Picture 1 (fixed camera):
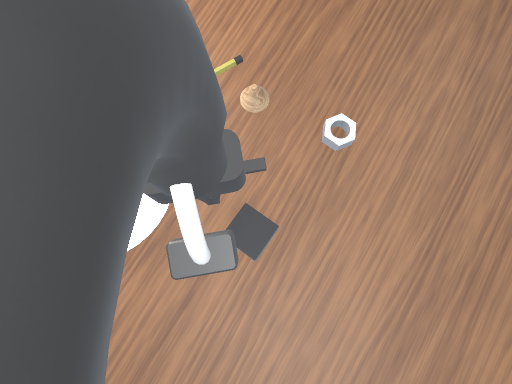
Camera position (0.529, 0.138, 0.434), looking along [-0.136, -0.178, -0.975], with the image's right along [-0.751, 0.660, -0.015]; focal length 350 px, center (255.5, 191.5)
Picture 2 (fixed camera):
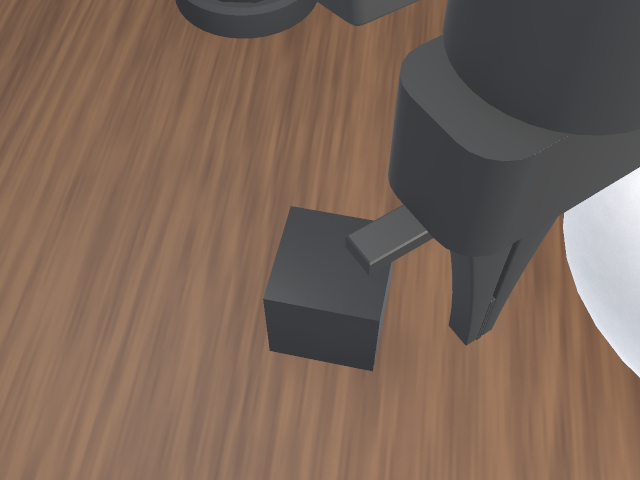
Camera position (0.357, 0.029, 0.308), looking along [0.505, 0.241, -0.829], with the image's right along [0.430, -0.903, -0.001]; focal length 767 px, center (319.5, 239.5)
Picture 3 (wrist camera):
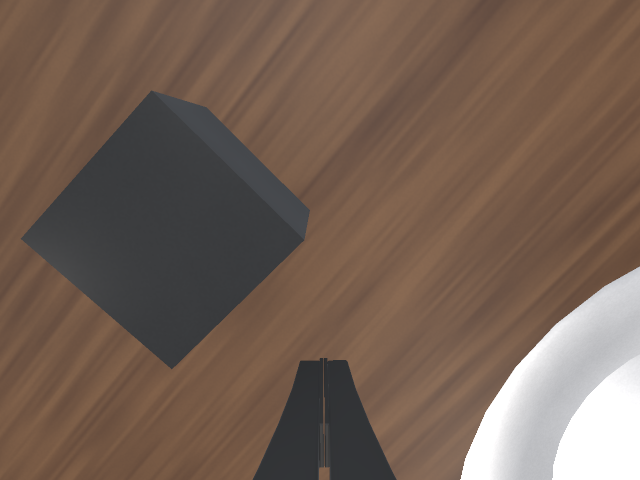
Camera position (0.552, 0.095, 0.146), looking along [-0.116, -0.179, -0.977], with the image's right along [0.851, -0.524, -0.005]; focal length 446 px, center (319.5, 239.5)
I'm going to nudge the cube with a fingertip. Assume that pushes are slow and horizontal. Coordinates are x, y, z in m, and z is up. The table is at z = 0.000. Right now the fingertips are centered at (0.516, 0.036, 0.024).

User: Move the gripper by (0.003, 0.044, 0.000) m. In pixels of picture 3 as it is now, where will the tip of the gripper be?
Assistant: (250, 249)

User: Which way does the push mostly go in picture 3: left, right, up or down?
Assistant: up

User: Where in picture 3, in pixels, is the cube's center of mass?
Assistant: (191, 221)

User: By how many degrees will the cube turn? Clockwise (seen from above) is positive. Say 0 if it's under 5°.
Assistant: -9

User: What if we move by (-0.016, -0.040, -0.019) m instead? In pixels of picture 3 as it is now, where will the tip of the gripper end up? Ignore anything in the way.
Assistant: (344, 456)

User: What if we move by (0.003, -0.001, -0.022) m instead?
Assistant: (333, 342)

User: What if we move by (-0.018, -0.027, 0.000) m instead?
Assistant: (318, 468)
